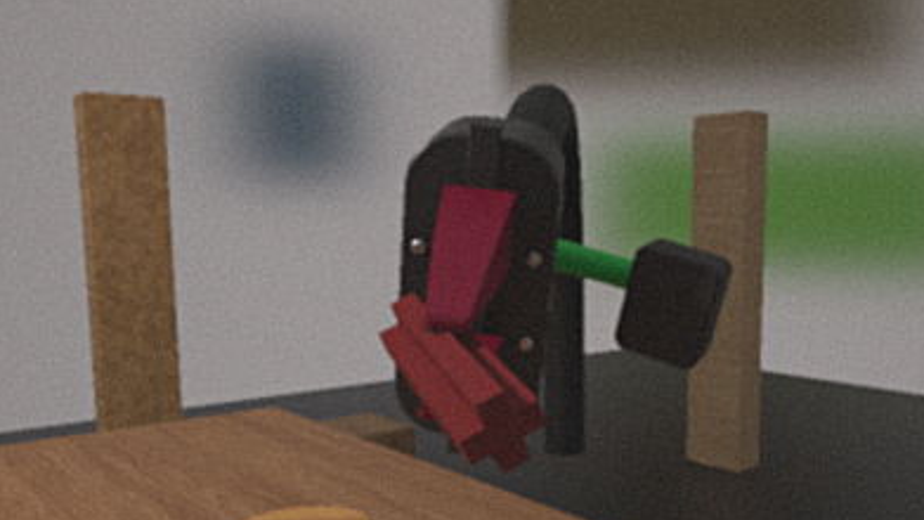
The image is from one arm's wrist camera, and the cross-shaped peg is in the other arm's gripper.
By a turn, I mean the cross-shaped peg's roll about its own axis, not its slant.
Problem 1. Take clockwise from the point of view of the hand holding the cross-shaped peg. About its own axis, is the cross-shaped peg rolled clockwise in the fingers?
yes
